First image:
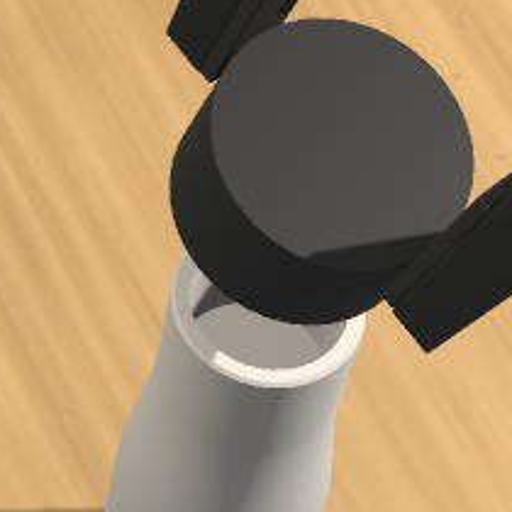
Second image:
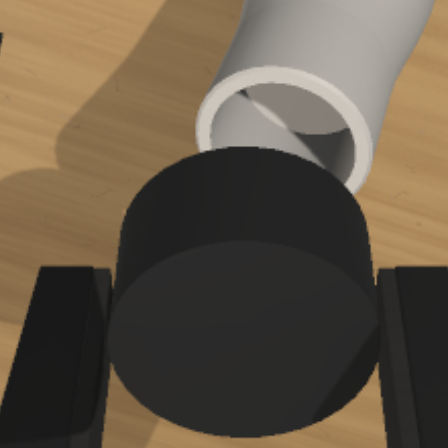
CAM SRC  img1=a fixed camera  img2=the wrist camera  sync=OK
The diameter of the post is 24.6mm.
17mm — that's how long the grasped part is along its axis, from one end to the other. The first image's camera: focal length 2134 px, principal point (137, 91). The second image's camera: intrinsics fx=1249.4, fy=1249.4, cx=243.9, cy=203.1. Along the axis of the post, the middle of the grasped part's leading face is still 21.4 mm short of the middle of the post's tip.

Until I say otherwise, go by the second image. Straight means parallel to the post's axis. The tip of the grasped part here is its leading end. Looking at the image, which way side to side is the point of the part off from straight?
Left
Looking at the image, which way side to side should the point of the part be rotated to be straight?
Right
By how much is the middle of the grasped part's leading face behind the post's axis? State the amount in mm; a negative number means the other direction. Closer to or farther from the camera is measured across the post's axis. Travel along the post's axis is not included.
0.1
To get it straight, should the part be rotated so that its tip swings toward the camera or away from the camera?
Toward the camera
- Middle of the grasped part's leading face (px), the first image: (294, 202)
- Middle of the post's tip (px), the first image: (269, 298)
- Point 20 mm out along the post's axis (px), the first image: (293, 209)
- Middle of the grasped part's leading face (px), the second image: (244, 246)
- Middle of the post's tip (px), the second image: (282, 146)
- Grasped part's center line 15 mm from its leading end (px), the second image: (244, 332)
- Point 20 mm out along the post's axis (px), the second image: (247, 238)
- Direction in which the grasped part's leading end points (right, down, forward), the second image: [0.00, -0.62, 0.79]
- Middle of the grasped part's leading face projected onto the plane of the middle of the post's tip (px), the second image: (281, 146)
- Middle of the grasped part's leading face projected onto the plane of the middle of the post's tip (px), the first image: (268, 298)
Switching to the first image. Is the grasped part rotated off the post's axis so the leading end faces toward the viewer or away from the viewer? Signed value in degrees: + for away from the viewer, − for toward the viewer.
7
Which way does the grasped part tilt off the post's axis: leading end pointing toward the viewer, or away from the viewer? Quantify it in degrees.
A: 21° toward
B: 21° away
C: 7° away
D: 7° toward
C
